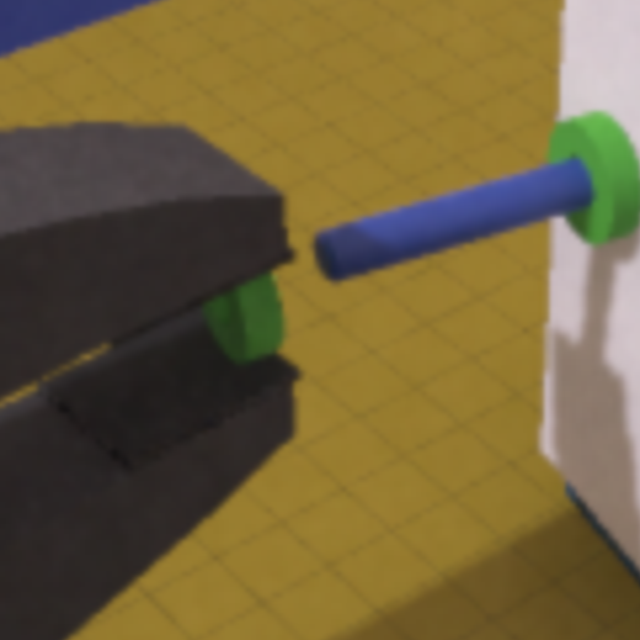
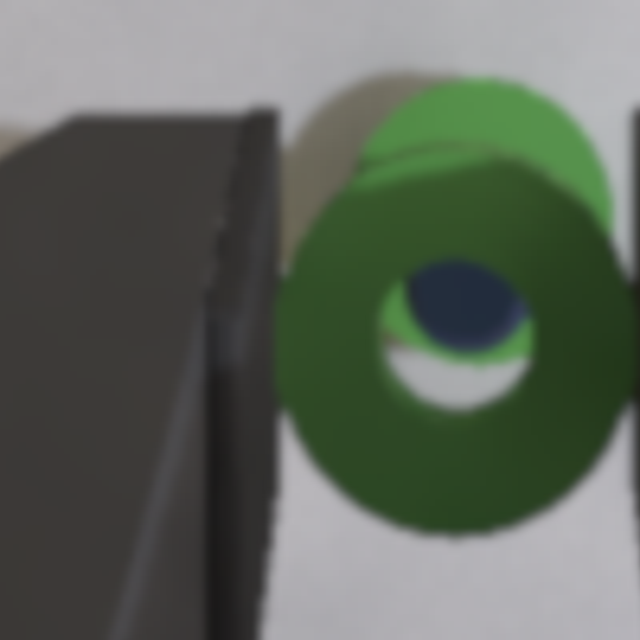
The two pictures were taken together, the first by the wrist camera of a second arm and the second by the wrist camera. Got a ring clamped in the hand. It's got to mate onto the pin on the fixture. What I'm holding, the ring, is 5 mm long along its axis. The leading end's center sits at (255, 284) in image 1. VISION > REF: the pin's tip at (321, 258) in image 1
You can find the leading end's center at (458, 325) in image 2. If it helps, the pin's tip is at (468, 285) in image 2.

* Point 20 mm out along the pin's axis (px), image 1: (160, 306)
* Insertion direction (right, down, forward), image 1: [0.87, -0.33, 0.37]
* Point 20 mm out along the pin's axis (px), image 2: (458, 337)
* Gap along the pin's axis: 9 mm
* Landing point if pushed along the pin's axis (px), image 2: (462, 303)
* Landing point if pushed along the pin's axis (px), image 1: (324, 264)
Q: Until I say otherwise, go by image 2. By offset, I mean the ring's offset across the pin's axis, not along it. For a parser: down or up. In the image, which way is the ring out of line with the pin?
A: down
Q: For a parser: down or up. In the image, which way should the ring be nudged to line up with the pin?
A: up
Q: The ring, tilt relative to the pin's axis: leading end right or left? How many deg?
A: Right, 1°
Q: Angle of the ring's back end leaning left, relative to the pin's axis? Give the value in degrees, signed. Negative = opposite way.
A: 1
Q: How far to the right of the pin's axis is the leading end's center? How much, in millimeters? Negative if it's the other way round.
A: 0
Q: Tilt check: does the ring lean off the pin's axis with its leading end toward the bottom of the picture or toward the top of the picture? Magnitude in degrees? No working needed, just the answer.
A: Up, 2°
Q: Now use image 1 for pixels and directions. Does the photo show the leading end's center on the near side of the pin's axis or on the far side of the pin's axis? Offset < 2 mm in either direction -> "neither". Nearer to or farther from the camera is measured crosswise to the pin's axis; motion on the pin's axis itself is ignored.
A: neither
